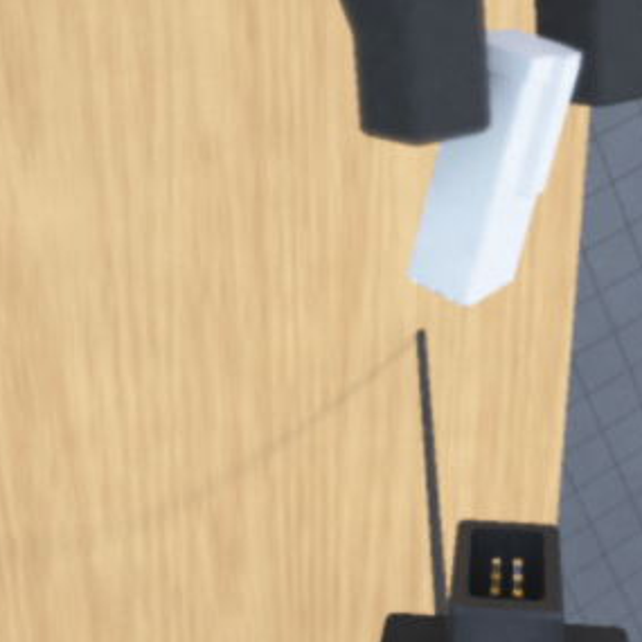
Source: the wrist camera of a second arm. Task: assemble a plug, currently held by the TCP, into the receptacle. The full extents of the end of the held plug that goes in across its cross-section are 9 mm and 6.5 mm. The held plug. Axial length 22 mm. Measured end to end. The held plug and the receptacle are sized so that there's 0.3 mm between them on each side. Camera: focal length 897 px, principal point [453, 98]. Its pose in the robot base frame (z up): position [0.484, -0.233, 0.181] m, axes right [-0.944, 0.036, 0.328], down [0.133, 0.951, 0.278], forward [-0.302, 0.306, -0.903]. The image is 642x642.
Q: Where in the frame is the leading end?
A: [460, 279]

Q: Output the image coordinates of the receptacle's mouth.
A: [506, 562]

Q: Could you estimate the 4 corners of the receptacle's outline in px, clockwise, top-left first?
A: [472, 527], [543, 531], [546, 601], [466, 596]

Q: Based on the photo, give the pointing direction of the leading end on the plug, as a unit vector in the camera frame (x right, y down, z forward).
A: [-0.24, 0.94, 0.24]

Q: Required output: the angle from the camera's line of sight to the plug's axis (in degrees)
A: 65°

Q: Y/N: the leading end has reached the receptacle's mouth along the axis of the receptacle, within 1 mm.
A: no

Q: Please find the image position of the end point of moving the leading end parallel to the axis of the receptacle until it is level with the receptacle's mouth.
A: [456, 553]

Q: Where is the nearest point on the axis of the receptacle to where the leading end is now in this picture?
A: [513, 285]

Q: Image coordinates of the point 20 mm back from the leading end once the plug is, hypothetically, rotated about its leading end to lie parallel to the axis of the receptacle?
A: [463, 57]

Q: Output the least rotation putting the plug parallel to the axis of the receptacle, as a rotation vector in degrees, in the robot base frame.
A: [8, -2, 11]

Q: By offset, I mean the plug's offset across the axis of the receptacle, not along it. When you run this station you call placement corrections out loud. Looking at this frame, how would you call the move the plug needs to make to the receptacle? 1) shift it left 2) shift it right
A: 2

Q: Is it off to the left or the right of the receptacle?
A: left

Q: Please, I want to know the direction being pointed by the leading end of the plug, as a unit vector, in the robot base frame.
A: [0.28, 0.96, -0.03]

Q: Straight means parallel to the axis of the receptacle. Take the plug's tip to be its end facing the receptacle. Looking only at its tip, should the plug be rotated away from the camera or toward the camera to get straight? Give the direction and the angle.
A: Toward the camera, 4°

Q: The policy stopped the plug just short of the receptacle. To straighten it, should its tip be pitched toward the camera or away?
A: Its tip should be pitched toward the camera.

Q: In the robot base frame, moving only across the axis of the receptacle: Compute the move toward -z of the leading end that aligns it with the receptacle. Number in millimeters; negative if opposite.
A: -3

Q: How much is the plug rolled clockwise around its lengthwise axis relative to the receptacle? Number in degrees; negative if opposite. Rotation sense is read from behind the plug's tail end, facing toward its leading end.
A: 26

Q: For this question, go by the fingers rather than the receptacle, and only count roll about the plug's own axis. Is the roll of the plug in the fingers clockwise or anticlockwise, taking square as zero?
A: anticlockwise

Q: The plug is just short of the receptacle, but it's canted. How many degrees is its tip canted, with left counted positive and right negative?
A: +13°

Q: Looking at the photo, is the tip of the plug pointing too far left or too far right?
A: It's pointing too far left.

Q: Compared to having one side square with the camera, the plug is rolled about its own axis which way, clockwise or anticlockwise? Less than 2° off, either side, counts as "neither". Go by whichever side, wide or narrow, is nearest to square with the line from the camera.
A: clockwise

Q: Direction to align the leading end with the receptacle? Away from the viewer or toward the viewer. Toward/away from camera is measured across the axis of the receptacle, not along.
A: toward

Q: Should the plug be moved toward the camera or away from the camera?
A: toward the camera
